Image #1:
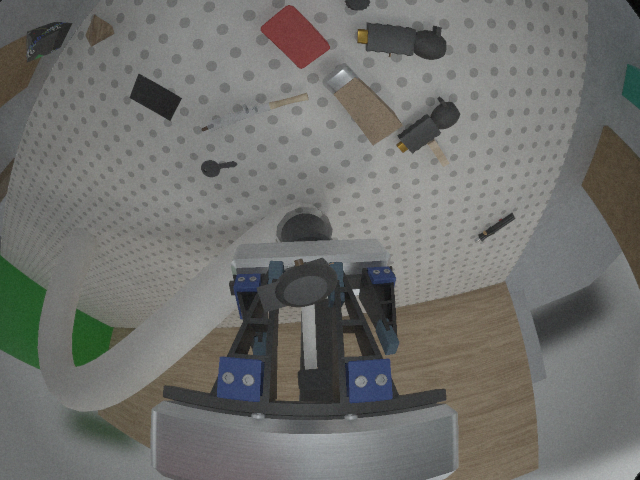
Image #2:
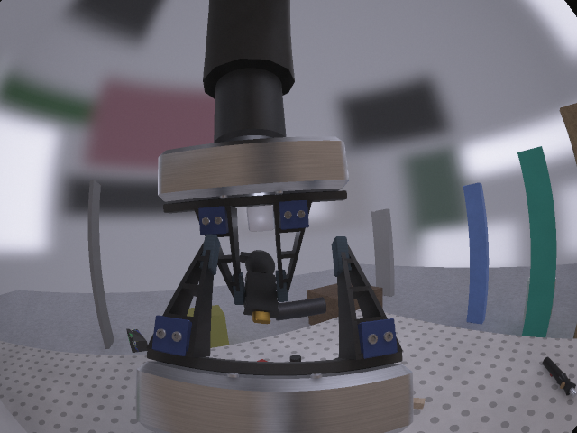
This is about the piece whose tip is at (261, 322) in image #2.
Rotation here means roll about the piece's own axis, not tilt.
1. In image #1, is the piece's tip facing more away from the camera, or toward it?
Away
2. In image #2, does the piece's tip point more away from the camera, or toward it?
Toward
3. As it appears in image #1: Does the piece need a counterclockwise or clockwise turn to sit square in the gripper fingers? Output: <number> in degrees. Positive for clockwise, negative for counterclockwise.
18
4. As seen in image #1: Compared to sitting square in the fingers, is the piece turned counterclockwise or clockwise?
Counterclockwise
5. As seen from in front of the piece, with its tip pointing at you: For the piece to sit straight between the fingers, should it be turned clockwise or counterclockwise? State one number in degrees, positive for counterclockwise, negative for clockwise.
18
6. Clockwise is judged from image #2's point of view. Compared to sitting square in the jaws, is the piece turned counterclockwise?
No
